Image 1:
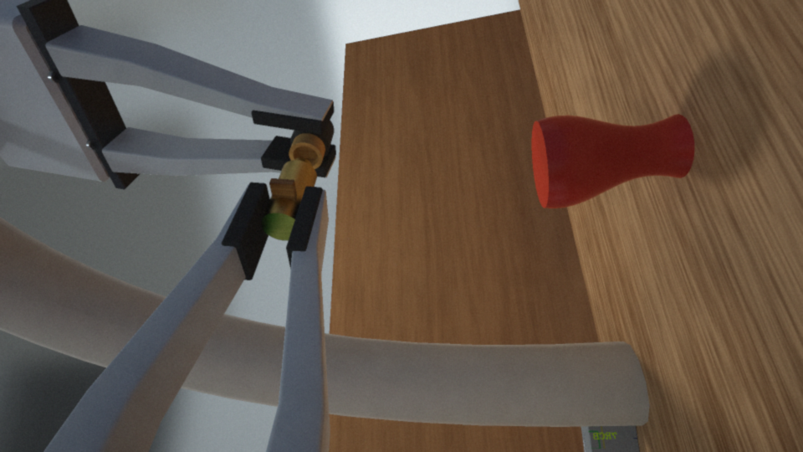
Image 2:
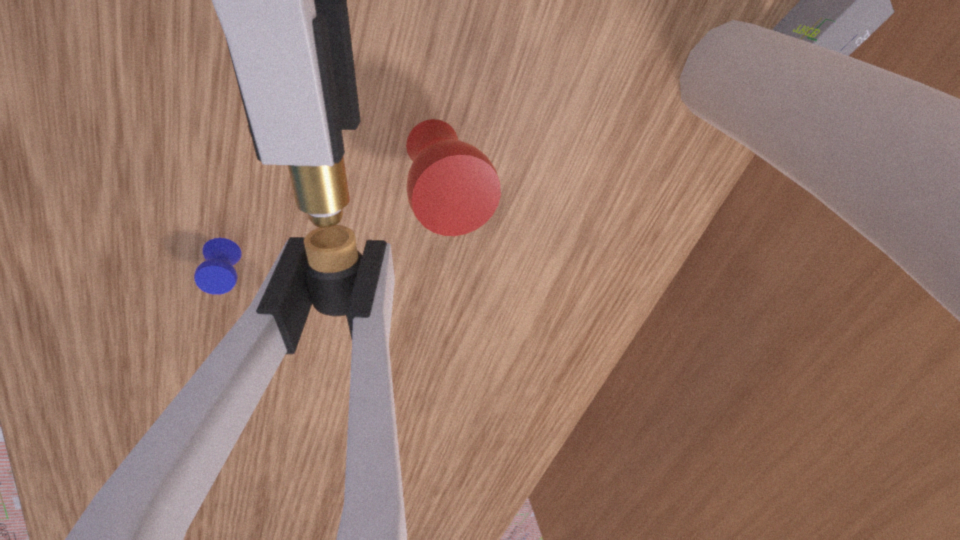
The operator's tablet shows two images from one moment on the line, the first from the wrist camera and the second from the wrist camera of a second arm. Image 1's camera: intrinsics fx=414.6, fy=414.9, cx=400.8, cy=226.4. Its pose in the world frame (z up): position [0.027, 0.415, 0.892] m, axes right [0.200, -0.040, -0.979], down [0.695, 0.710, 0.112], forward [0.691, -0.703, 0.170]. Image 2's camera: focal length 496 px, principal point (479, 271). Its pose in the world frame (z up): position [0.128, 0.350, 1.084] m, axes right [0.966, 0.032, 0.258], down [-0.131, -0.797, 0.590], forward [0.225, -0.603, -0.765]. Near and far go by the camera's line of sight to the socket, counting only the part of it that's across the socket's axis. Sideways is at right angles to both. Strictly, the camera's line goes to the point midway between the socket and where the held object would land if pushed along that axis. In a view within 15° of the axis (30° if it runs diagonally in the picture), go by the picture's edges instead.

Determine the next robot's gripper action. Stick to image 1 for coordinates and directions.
It's lined up and straight, so slide it straight in.
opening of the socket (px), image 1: (305, 156)
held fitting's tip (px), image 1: (302, 165)
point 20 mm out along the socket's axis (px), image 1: (295, 186)
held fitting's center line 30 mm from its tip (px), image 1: (285, 214)
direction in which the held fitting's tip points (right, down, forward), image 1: [0.05, -0.71, 0.70]
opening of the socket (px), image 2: (329, 238)
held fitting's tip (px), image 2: (326, 220)
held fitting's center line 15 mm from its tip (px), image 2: (317, 171)
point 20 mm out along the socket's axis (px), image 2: (318, 174)
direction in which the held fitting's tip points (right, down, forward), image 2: [-0.03, 0.79, 0.61]
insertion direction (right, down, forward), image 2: [-0.03, 0.79, 0.61]
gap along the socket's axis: 5.9 mm
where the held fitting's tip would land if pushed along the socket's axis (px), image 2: (329, 238)
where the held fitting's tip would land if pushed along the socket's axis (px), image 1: (305, 156)
